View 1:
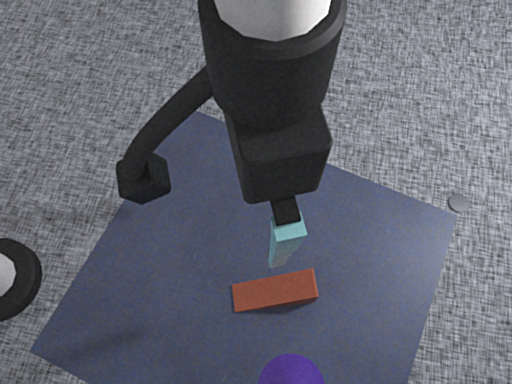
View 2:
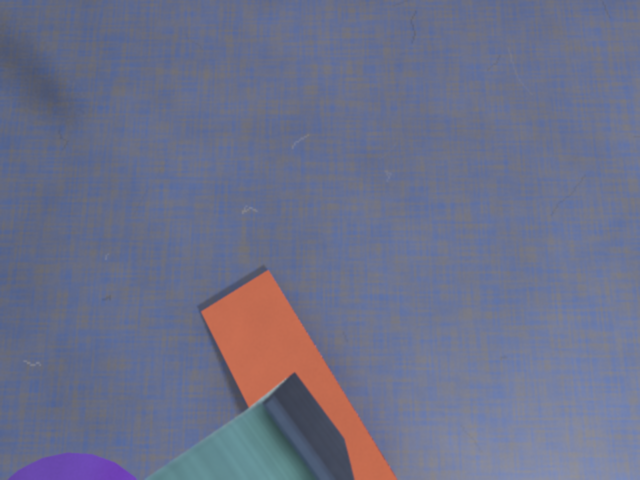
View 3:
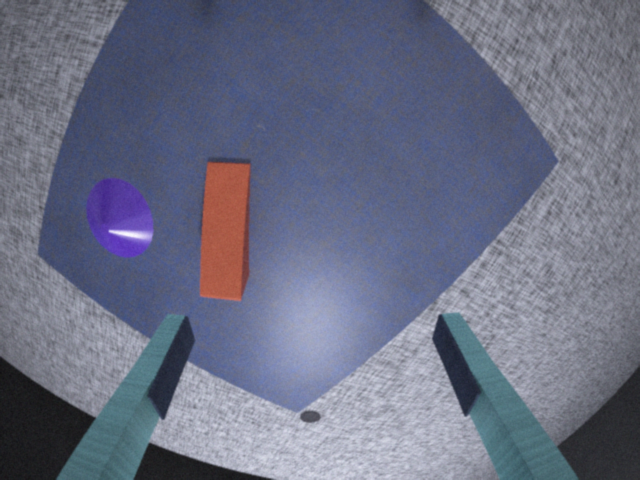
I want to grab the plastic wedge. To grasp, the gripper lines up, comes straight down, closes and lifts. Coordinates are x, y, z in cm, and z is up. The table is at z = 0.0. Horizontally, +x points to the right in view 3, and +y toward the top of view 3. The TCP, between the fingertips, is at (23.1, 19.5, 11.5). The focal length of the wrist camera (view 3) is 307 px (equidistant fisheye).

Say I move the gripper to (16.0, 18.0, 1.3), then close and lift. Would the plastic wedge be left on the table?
No
